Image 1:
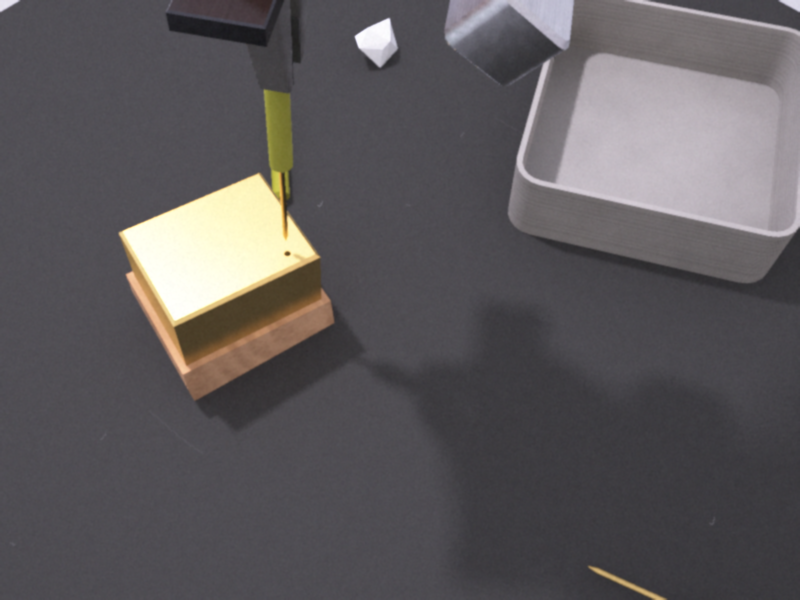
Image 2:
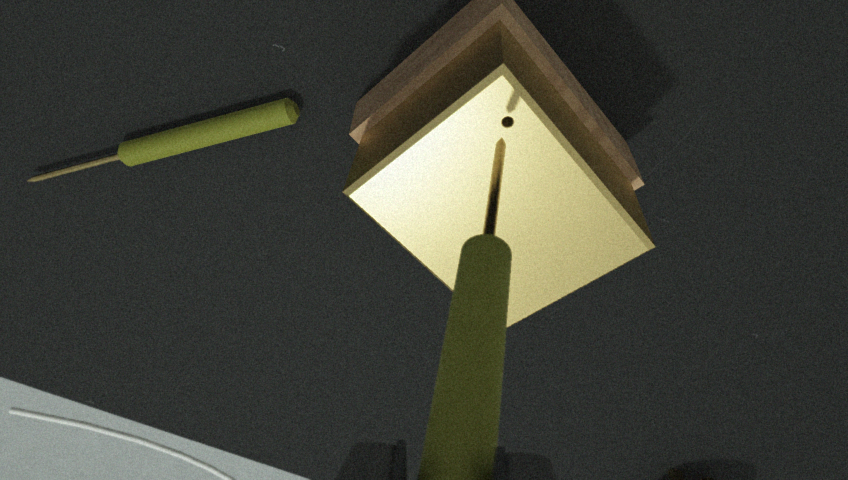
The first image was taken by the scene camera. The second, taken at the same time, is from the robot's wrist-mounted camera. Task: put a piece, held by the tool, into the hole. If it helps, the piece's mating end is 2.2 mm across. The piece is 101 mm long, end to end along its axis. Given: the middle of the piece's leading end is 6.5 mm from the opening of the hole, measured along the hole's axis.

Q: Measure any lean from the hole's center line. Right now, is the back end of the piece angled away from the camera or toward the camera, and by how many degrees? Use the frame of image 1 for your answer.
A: Away from the camera, 5 degrees
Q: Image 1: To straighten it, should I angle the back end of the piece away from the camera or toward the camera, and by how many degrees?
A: Toward the camera, 5 degrees
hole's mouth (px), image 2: (507, 122)
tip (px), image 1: (285, 240)
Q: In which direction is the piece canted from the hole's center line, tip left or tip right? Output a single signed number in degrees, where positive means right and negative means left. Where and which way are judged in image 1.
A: -1
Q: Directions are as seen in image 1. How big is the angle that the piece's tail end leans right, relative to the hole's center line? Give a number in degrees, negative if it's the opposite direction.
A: 1
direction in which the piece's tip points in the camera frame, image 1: [-0.07, 0.60, 0.80]
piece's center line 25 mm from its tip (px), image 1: (283, 194)
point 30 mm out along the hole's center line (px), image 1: (283, 205)
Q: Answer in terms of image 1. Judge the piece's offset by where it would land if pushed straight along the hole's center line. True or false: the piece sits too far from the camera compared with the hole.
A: True
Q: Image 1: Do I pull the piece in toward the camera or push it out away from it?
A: Pull it in toward the camera, 1.5 mm.
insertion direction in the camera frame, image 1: [-0.07, 0.53, 0.84]
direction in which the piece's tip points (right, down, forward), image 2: [0.17, -0.60, 0.78]
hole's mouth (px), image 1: (287, 253)
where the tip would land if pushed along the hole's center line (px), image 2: (501, 124)
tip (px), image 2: (501, 137)
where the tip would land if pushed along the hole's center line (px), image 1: (286, 250)
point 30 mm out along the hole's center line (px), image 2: (513, 195)
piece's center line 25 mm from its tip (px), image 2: (493, 202)
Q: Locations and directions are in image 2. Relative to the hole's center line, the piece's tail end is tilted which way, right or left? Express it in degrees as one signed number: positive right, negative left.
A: -5
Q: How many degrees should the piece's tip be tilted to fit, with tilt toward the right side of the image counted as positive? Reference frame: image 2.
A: -5°
